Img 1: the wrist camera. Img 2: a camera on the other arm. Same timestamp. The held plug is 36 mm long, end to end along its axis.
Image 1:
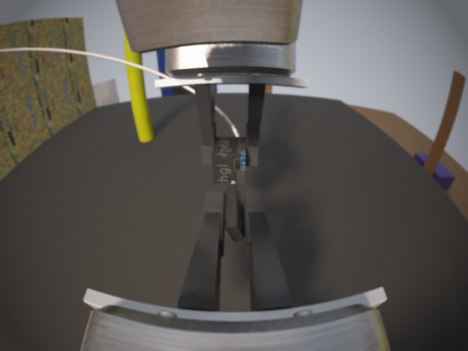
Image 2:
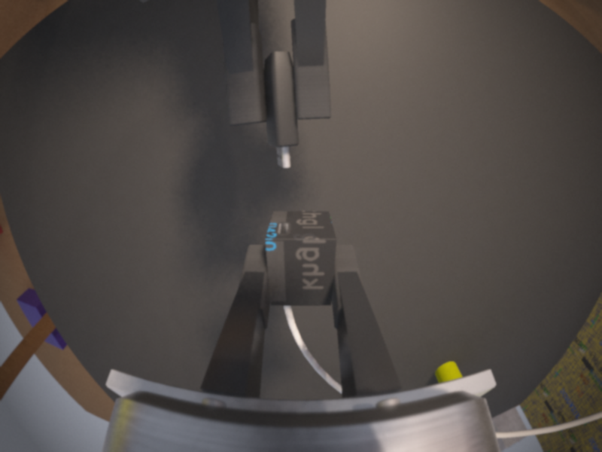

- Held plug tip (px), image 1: (234, 185)
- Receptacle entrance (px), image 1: (237, 164)
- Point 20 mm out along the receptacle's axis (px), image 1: (236, 182)
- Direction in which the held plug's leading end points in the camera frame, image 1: [0.00, -0.57, 0.82]
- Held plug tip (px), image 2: (284, 166)
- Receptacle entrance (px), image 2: (283, 228)
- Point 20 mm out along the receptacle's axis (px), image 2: (281, 171)
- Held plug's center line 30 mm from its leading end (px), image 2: (277, 73)
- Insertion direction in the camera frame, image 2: [0.00, 0.91, 0.42]
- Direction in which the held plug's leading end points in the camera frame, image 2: [0.06, 0.91, 0.42]
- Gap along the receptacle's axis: 21 mm
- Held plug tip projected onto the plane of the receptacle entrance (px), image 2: (285, 226)
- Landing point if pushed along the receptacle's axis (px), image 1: (236, 166)

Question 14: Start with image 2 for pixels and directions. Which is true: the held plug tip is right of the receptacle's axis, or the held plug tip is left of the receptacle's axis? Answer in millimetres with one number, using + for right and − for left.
1

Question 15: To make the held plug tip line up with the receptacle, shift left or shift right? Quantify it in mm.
Left, 1 mm

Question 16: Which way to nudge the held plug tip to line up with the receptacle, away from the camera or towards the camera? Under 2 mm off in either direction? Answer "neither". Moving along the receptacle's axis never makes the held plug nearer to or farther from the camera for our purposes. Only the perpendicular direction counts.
neither

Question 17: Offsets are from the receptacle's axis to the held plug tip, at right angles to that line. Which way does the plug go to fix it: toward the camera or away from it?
Toward the camera, 1 mm.

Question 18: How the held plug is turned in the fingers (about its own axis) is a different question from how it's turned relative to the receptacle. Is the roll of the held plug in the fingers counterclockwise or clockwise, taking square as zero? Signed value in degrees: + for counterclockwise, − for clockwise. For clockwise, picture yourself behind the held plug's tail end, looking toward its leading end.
20

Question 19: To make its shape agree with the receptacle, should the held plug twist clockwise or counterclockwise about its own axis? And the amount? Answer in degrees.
Clockwise, 20°

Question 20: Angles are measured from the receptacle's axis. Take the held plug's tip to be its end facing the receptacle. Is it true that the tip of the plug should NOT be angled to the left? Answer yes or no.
no

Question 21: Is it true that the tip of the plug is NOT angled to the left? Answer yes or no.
yes
